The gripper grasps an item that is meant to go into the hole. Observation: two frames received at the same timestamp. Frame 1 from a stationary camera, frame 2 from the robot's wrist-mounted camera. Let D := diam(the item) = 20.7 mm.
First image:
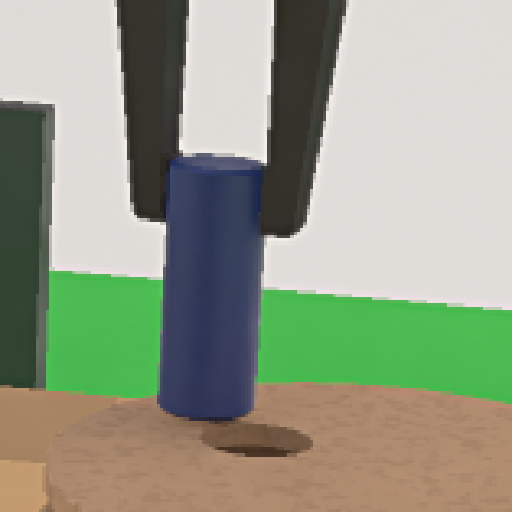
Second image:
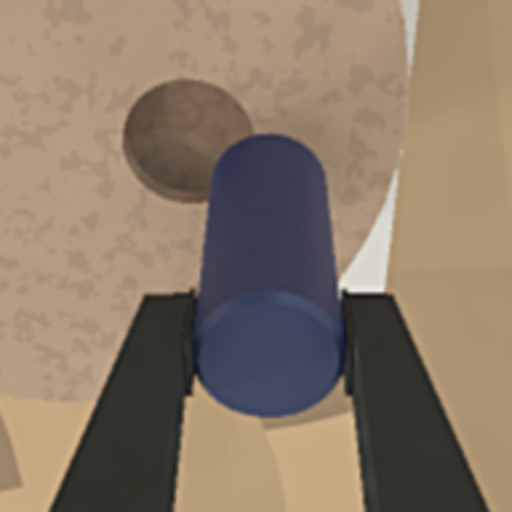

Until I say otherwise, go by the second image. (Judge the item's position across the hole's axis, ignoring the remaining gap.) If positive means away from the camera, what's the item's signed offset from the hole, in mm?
+5.3 mm
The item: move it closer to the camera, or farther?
Closer
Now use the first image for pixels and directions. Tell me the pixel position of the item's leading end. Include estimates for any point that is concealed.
[205, 409]
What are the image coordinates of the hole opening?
[257, 439]
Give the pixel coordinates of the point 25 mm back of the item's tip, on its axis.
[212, 294]
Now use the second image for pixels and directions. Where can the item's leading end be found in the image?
[268, 185]
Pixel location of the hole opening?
[189, 143]
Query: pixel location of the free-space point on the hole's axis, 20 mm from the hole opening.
[180, 194]
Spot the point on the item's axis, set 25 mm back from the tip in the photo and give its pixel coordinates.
[268, 255]
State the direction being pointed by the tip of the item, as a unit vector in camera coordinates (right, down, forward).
[-0.01, -0.55, 0.84]
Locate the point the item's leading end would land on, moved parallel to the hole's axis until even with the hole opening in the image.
[268, 178]
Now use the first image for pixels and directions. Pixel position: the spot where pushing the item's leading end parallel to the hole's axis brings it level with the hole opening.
[205, 422]
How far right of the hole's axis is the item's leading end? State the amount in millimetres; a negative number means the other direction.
-11.1
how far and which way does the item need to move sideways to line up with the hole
11.1 mm right
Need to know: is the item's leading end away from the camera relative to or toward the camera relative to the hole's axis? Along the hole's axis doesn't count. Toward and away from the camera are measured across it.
Away
